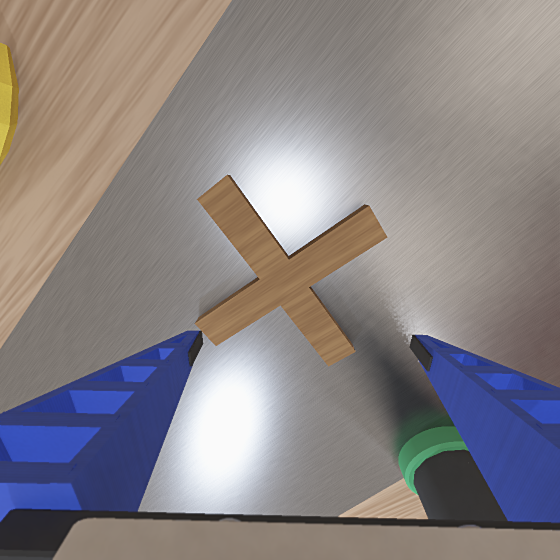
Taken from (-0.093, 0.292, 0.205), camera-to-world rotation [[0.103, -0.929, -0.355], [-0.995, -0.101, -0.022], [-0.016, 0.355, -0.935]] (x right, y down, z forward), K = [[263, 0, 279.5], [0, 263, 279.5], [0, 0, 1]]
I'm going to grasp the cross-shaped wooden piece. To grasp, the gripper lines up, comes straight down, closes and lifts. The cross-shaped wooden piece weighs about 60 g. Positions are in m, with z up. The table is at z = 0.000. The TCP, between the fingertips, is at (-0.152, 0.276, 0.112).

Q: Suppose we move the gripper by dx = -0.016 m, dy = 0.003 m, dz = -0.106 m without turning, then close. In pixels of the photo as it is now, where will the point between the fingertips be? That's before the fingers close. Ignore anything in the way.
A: (289, 281)

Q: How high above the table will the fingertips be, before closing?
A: 0.006 m

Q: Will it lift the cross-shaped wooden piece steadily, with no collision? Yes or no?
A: Yes

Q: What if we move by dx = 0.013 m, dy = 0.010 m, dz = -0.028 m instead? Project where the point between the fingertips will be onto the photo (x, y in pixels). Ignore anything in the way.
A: (285, 282)

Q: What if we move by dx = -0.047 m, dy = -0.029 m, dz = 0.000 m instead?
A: (352, 428)

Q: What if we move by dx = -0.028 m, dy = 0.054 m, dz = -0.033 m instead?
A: (199, 338)

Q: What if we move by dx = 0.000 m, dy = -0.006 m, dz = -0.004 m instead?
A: (318, 334)
